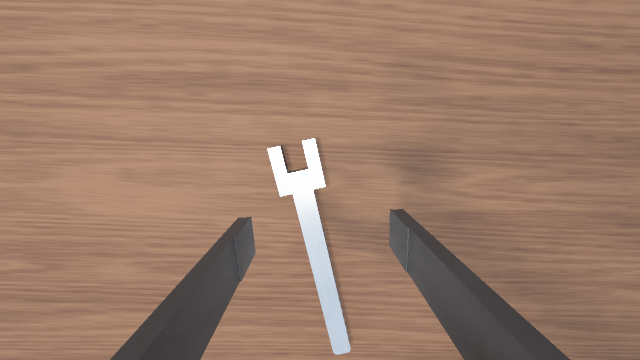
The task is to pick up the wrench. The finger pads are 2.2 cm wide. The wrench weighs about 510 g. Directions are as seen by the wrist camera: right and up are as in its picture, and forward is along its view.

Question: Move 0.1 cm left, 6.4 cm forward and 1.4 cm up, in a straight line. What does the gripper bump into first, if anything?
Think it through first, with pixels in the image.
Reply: Path of the gripper's tip: (321, 231) to (319, 197)
Height above the table: 9.7 cm to 3.1 cm
Nothing is in the way.
Answer: Nothing

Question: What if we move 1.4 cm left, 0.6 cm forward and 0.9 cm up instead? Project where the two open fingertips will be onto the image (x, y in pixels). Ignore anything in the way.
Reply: (232, 217) and (362, 211)
